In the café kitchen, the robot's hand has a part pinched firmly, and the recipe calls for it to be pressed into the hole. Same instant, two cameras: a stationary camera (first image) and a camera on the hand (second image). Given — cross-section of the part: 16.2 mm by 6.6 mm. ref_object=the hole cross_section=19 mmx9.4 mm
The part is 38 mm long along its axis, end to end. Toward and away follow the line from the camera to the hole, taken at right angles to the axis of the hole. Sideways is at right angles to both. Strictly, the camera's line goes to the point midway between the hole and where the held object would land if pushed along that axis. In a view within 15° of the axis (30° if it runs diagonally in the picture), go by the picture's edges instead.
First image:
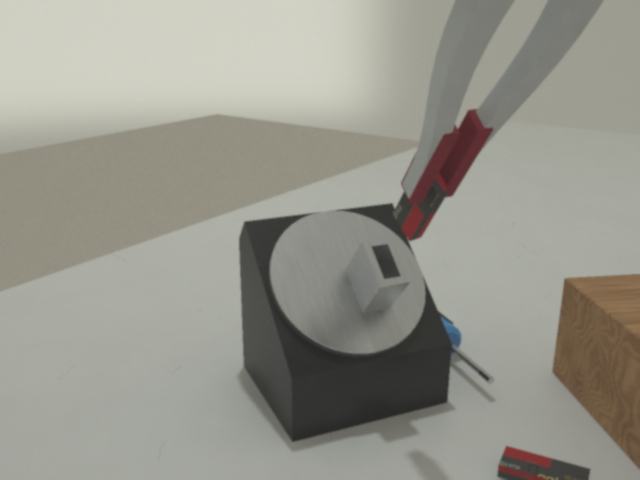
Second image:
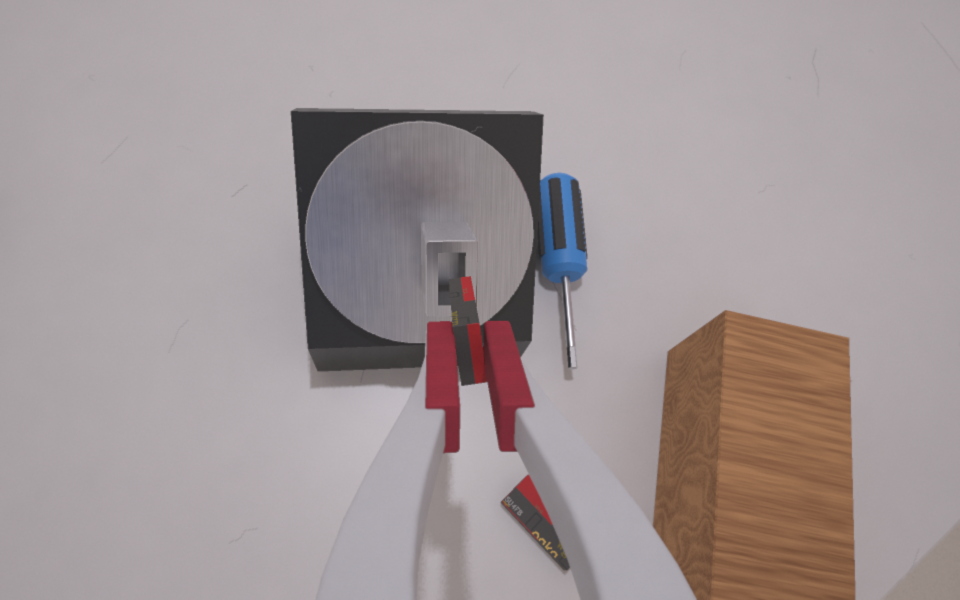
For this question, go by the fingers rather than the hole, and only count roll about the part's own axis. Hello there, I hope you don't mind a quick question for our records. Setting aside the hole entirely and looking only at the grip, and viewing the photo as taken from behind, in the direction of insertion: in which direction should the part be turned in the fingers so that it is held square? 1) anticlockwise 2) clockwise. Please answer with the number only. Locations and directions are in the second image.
2
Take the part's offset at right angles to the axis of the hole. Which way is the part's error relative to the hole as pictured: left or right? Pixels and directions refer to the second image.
Right
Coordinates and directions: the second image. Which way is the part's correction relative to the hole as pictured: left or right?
Left
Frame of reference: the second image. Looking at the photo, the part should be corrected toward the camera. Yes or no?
No
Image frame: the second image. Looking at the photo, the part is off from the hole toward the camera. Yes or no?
Yes
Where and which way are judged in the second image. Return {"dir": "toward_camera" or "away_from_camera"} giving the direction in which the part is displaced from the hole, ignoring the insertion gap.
{"dir": "toward_camera"}
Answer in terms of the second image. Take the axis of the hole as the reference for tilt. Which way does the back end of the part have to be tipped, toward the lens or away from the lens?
Away from the lens
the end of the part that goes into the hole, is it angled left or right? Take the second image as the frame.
right
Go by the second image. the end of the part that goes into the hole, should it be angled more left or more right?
left
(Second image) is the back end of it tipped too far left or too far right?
left
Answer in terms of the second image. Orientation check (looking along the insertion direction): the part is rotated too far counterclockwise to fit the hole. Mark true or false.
True
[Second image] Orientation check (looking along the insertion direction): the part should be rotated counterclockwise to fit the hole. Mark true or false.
False
